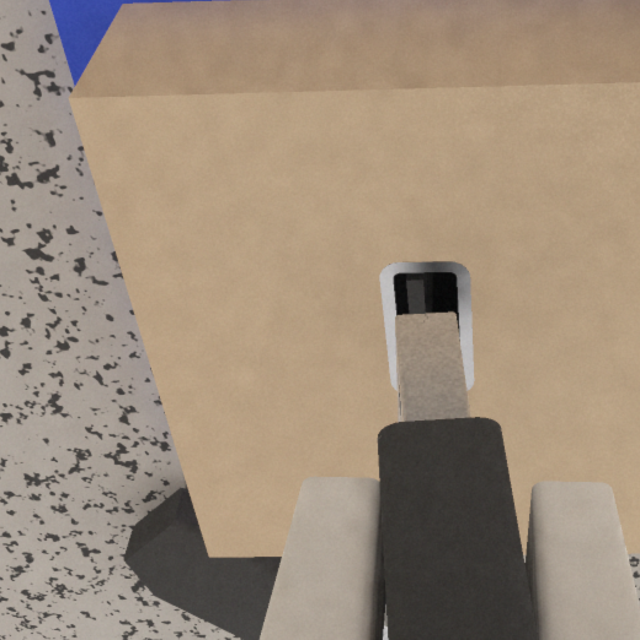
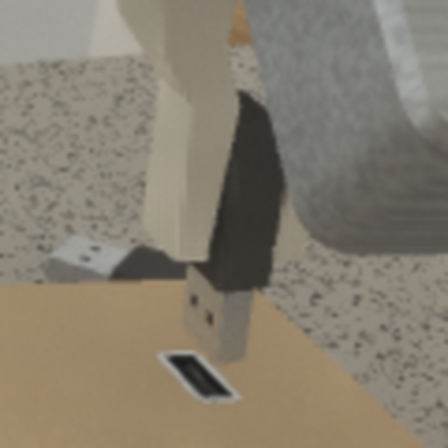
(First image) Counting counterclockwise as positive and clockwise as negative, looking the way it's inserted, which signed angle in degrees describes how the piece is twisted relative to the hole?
-3°

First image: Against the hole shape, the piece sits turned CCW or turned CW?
CW

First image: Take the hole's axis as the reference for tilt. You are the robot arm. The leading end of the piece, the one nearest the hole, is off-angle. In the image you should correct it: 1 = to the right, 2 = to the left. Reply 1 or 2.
1

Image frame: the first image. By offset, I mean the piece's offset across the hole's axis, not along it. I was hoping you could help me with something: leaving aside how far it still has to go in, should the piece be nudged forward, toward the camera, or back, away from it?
back
